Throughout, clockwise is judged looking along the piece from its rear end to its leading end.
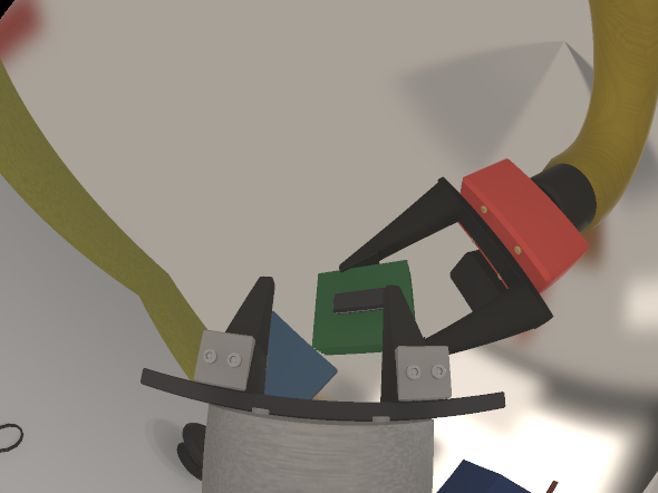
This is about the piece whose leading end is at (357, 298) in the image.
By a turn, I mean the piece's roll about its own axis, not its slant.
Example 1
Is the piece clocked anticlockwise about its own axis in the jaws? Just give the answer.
Yes
